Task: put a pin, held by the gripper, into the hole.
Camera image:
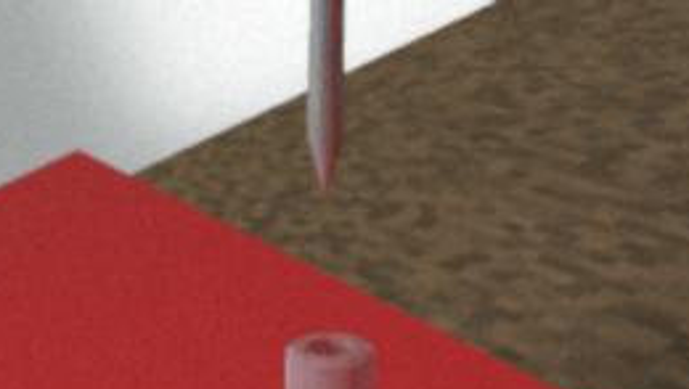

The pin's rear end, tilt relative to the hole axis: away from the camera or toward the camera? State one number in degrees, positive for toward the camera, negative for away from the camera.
2
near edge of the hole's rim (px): (330, 355)
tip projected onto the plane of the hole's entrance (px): (325, 339)
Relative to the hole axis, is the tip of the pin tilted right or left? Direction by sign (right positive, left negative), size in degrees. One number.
-1
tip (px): (325, 190)
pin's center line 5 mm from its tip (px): (325, 112)
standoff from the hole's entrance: 10.1 mm
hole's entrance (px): (330, 346)
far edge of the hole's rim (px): (330, 337)
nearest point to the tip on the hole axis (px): (329, 195)
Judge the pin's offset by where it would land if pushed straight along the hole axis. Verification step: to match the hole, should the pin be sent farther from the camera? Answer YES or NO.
NO
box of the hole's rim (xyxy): [305, 337, 355, 355]
